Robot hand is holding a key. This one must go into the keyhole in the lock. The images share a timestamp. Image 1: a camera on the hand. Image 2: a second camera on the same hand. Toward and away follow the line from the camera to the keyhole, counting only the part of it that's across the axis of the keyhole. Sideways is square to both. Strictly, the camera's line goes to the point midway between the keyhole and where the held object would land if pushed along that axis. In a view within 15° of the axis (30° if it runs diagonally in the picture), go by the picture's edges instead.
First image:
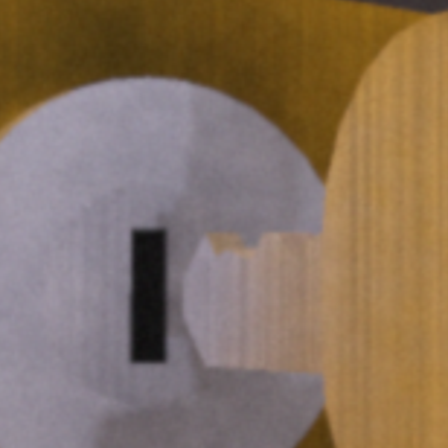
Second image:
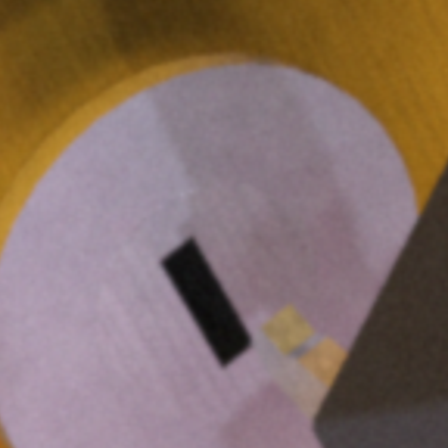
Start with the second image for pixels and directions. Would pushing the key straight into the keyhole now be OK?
Yes. It's lined up and straight, so slide it straight in.
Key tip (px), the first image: [199, 296]
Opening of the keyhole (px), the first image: [148, 296]
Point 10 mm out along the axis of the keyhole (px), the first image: [216, 296]
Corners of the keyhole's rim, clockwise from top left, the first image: [129, 228], [166, 228], [166, 363], [129, 363]
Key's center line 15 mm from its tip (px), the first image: [319, 296]
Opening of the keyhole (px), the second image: [207, 303]
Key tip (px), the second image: [275, 347]
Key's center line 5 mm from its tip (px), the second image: [323, 378]
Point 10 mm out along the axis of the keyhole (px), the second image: [297, 362]
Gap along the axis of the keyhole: 8 mm
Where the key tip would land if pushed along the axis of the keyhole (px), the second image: [208, 303]
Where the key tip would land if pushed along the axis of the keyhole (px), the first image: [148, 296]
